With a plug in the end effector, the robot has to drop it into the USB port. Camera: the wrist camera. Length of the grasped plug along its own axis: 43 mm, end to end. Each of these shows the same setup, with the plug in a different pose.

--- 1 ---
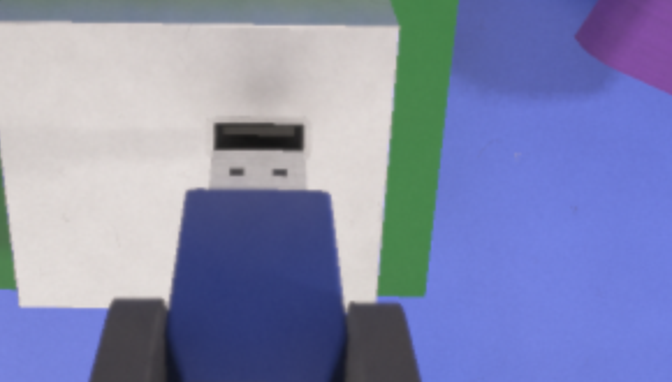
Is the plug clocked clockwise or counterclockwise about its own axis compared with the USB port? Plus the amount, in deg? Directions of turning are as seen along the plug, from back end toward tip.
0°
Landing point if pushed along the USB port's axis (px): (258, 139)

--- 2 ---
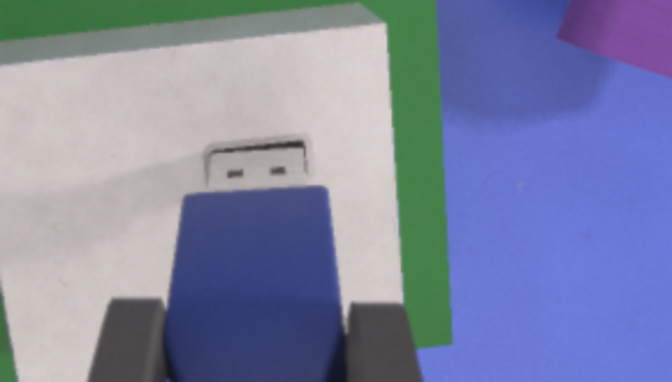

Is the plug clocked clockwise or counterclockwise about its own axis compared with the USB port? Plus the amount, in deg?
0°
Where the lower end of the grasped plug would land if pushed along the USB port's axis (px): (257, 162)

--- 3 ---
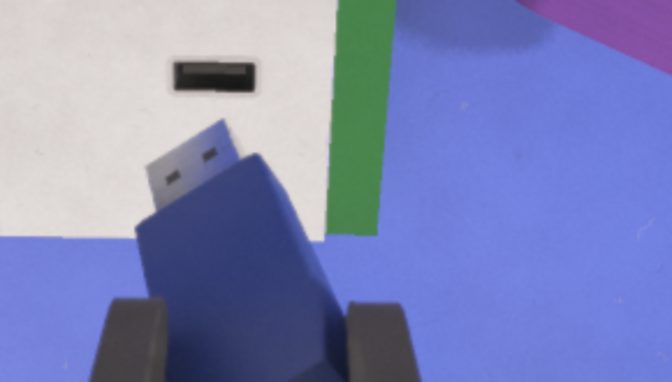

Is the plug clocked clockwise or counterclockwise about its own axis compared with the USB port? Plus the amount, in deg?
Counterclockwise, 30°
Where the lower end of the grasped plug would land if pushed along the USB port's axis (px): (203, 77)

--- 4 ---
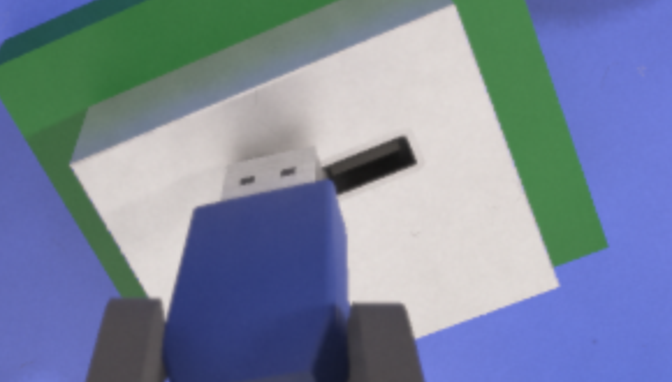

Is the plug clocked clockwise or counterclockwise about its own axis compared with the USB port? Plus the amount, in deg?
Clockwise, 8°
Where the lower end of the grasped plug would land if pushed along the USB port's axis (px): (274, 160)
